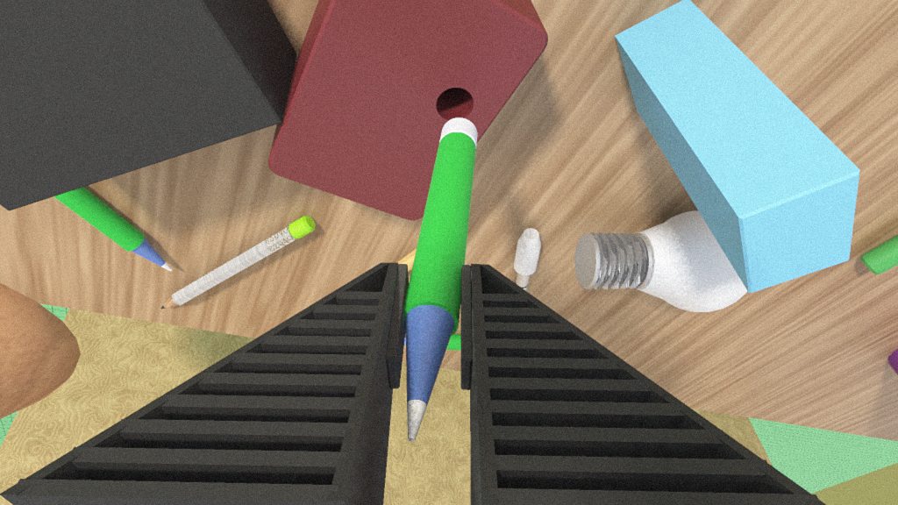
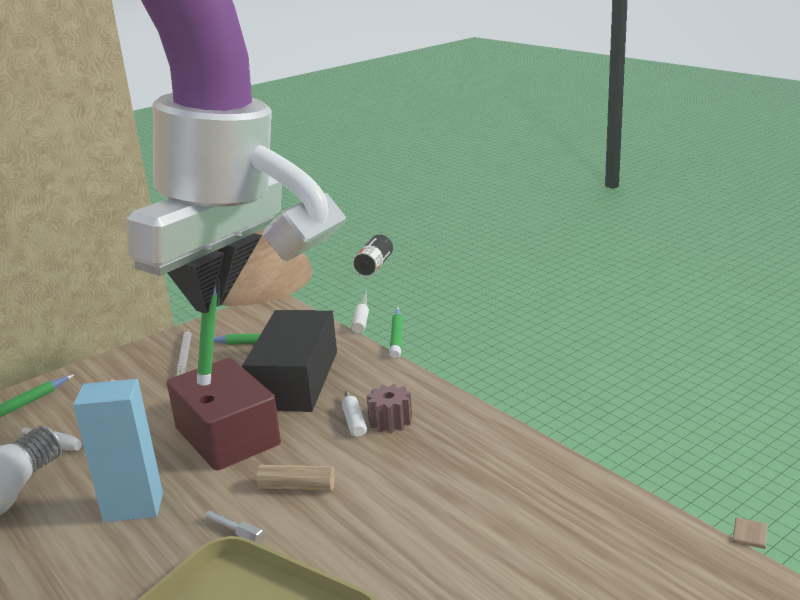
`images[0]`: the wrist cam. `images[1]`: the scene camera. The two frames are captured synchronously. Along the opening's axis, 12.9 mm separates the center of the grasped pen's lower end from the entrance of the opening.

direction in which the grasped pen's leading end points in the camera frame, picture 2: [-0.14, 0.93, 0.33]
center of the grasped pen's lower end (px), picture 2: [203, 383]
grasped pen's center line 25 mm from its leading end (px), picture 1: [451, 184]
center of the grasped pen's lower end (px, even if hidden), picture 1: [459, 132]
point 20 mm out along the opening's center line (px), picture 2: [202, 374]
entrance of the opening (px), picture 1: [454, 104]
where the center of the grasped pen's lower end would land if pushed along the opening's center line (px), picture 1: [454, 105]
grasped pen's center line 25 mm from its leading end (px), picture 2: [205, 350]
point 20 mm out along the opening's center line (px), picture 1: [462, 147]
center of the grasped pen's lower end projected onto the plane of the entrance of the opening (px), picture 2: [206, 399]
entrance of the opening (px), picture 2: [206, 399]
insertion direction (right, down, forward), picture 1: [-0.09, -0.74, 0.66]

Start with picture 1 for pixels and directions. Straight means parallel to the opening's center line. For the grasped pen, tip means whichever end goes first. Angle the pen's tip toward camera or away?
toward

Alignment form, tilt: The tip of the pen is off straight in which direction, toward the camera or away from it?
The tip is off straight by 9.5° away from the camera.

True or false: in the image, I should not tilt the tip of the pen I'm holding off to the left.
False

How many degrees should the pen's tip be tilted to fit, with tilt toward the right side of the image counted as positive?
-8.9°
